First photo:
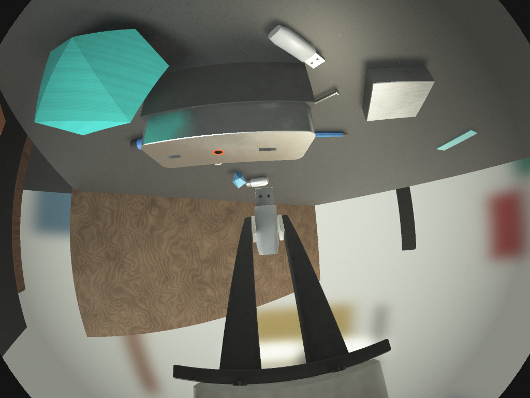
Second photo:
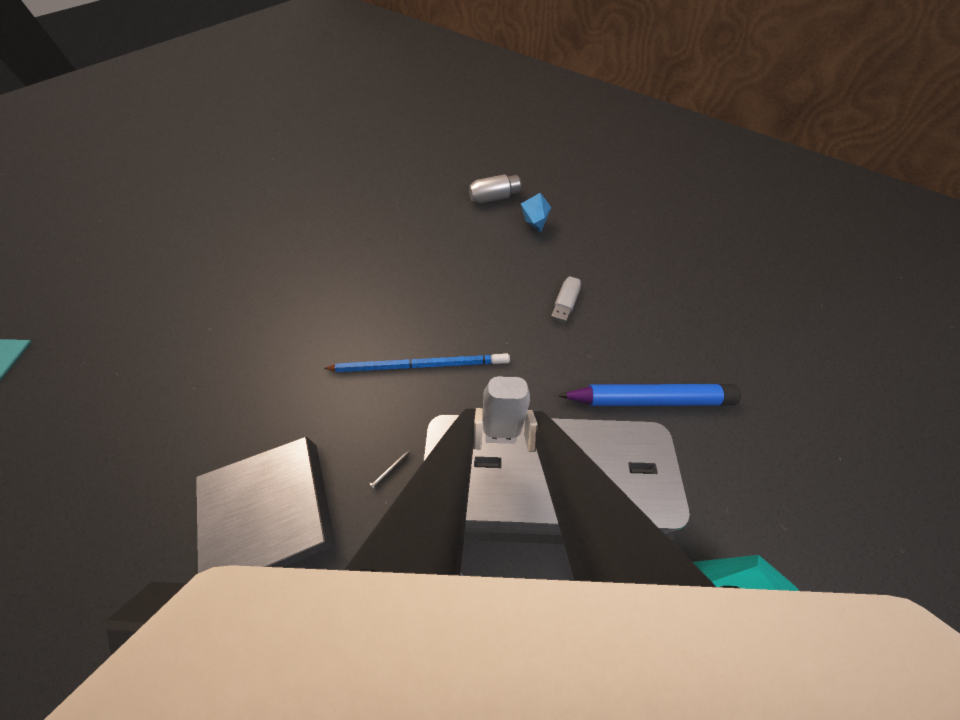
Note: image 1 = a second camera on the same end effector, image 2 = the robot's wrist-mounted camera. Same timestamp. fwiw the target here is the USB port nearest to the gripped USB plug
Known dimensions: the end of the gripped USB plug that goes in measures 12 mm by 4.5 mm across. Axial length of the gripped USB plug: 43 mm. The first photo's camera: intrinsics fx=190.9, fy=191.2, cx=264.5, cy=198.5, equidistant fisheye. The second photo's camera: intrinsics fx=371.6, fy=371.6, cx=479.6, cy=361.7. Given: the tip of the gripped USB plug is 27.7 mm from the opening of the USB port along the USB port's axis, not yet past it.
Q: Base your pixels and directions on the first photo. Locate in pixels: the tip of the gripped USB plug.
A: (264, 188)
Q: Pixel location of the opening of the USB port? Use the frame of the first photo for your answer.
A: (267, 149)
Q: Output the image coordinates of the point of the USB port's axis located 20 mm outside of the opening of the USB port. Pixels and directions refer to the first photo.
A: (270, 176)
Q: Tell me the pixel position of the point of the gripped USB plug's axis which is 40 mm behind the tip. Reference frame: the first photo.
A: (267, 248)
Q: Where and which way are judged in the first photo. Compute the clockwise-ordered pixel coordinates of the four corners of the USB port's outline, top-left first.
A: (259, 148), (277, 147), (276, 150), (259, 151)
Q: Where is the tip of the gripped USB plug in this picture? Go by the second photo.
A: (500, 438)
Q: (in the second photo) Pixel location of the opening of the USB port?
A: (487, 462)
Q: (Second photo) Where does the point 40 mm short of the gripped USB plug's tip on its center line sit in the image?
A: (507, 392)
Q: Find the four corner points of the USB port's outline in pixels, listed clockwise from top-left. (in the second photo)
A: (474, 456), (501, 457), (501, 468), (473, 467)
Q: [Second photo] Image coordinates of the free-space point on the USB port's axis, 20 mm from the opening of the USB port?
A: (488, 448)
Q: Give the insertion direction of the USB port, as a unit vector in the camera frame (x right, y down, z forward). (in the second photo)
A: [0.00, 0.52, 0.86]
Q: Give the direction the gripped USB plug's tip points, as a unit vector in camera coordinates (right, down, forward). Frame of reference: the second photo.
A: [0.00, 0.52, 0.86]
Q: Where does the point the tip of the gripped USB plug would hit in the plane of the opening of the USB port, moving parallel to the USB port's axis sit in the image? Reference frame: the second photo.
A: (498, 458)
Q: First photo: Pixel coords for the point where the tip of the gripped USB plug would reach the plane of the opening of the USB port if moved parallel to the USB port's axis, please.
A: (261, 150)
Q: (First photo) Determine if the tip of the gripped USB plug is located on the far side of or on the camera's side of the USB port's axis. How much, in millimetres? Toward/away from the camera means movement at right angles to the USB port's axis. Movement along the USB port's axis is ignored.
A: Far side, 1.4 mm
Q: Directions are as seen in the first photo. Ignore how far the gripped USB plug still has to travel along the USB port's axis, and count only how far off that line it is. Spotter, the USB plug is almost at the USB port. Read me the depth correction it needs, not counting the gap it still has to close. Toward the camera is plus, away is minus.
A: +1.4 mm
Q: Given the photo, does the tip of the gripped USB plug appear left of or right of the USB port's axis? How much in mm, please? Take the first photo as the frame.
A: Left, 4.8 mm
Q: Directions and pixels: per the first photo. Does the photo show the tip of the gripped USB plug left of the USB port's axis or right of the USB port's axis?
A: Left
